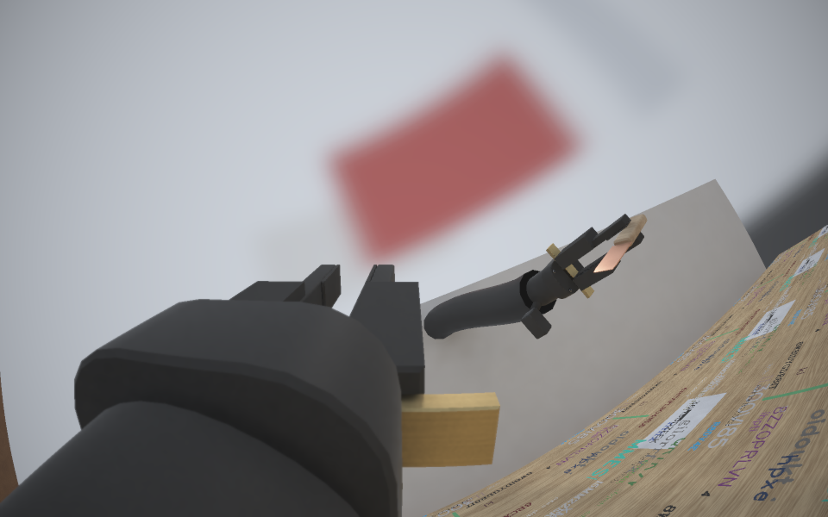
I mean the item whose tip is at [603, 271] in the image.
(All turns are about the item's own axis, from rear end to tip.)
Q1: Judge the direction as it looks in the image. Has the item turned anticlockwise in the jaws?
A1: No
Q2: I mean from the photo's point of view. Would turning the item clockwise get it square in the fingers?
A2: No
